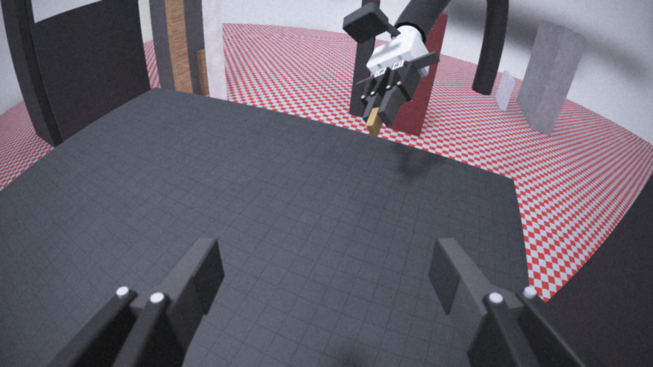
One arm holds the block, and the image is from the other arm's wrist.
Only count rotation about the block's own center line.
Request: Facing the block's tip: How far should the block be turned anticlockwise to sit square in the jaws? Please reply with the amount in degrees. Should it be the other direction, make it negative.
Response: 10
